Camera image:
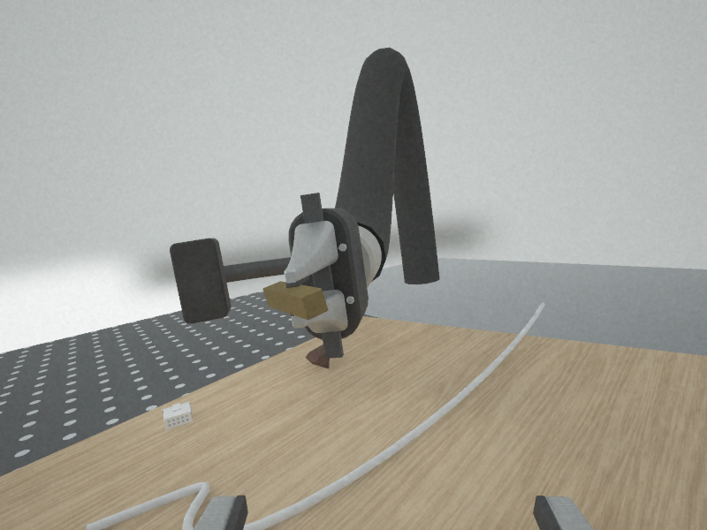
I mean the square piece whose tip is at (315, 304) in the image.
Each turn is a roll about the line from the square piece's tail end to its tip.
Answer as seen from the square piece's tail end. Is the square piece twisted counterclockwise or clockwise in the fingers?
Clockwise
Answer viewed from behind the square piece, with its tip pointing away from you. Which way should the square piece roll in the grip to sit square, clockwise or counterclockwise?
Counterclockwise
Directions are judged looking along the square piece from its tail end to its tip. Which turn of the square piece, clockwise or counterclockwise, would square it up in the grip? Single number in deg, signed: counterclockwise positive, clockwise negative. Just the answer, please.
10
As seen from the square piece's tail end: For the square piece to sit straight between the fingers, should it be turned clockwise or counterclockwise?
Counterclockwise
